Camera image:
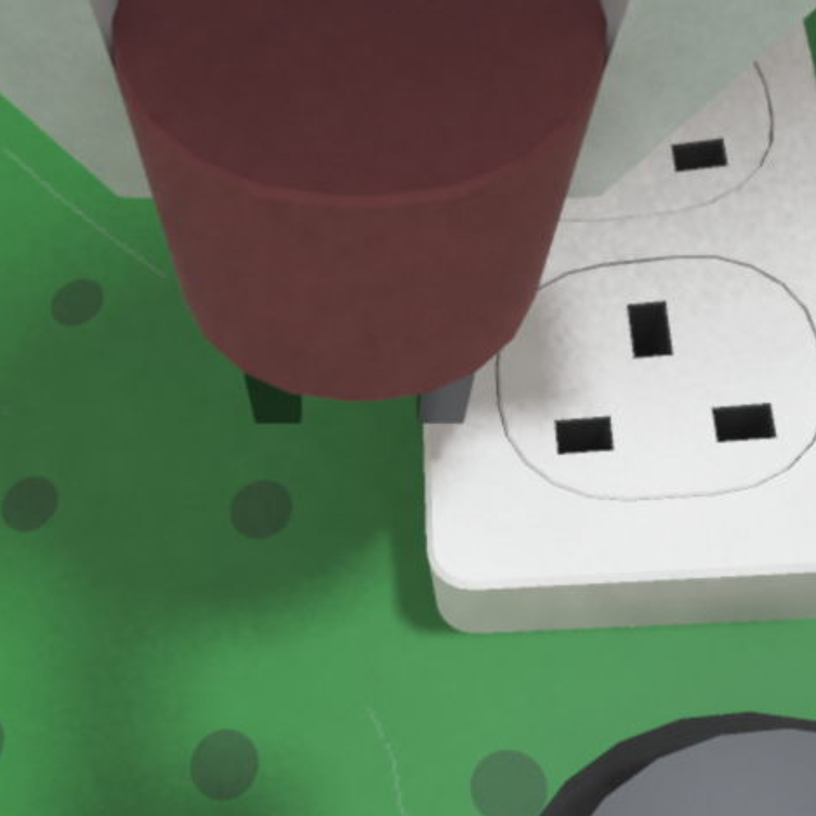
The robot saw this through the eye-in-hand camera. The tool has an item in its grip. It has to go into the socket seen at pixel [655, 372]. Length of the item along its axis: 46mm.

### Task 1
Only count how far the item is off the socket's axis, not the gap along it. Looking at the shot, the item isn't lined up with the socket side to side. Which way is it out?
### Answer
Left
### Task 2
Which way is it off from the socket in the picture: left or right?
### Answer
Left
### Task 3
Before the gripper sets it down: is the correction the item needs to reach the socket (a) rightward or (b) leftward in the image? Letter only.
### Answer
a
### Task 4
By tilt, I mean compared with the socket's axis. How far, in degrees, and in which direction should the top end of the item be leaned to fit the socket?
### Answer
9° to the left
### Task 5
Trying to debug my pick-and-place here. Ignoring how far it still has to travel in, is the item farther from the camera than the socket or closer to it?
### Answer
Closer
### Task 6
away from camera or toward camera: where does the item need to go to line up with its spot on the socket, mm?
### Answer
away from camera, 4.8 mm
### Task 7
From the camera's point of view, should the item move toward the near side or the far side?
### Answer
Toward the far side.
